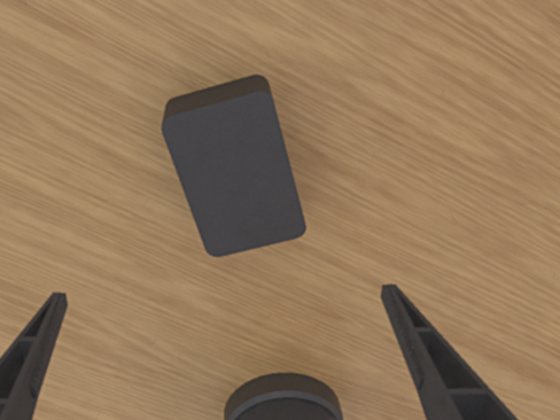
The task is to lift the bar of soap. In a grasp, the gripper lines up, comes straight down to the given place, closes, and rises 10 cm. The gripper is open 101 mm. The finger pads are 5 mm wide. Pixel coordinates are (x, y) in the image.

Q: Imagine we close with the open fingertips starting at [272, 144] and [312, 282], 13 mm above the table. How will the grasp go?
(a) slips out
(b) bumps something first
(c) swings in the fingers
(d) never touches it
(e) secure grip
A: b
